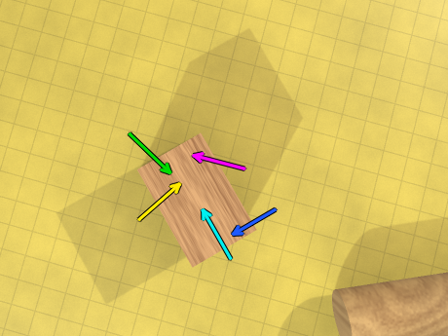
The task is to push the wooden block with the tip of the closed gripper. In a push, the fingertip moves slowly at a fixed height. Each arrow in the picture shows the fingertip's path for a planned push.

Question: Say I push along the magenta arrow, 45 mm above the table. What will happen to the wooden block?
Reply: It slides, and turns counterclockwise by about 25° (seen from above).
